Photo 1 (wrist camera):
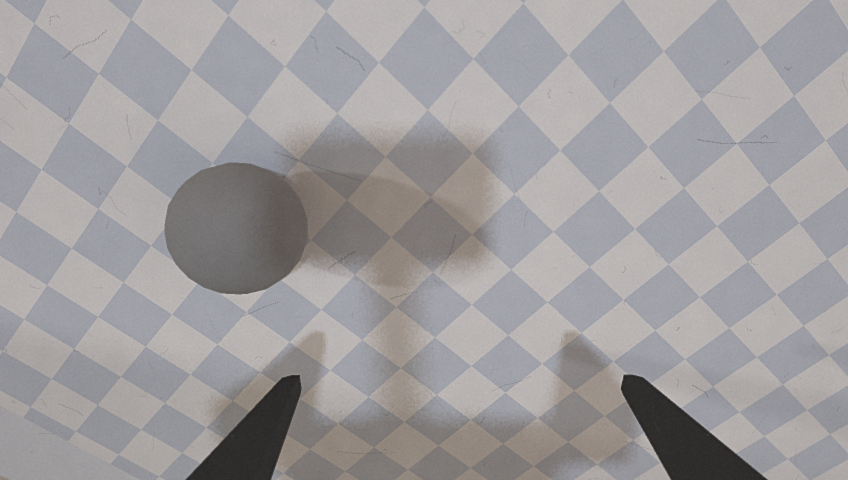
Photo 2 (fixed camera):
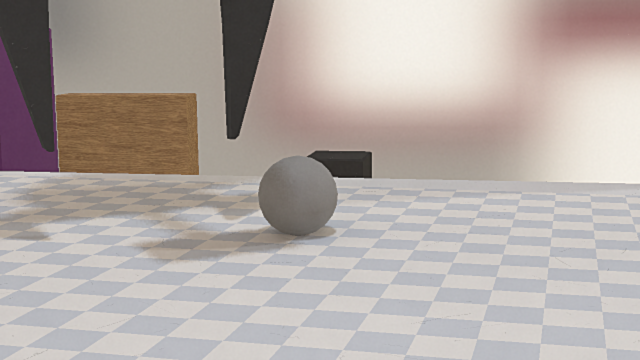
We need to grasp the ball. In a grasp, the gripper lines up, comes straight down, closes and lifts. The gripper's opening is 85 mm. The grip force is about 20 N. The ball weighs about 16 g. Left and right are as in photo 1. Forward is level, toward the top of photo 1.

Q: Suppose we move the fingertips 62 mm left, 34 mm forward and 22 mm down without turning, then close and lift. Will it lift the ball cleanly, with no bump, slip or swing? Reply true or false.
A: true

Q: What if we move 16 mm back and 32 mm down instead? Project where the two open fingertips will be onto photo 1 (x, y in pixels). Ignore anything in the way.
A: (330, 354) and (574, 354)

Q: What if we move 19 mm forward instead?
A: (292, 322) and (635, 321)

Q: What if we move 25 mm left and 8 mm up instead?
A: (191, 404) and (535, 403)

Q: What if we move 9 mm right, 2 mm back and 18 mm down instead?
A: (346, 346) and (624, 346)

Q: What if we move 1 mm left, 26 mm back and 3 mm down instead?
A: (308, 446) and (598, 445)

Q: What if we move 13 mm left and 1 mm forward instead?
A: (251, 378) and (574, 377)
